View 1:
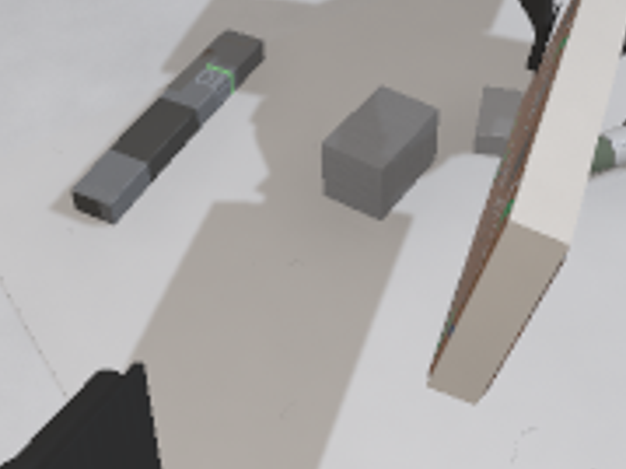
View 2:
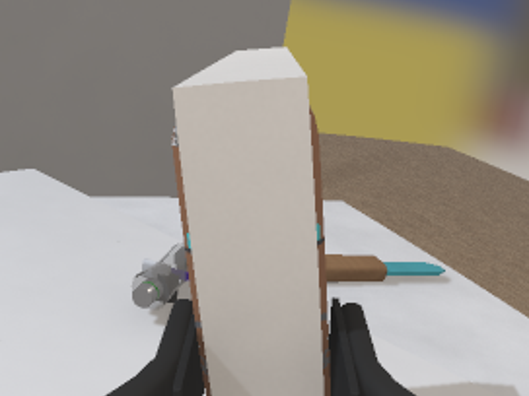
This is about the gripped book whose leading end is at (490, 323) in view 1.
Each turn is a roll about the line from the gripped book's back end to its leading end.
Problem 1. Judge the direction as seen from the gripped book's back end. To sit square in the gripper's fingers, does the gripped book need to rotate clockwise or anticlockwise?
clockwise

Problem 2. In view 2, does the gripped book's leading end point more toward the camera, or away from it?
away

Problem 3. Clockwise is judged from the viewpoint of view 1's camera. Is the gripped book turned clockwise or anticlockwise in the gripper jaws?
clockwise

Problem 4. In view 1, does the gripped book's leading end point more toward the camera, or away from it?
toward
